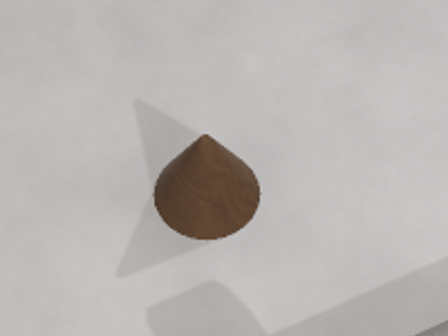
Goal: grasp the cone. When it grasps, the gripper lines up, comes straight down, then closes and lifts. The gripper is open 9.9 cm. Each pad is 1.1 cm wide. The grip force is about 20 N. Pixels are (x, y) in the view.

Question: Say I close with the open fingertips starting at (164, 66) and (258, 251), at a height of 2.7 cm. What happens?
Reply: It's held firmly, and lifts cleanly.
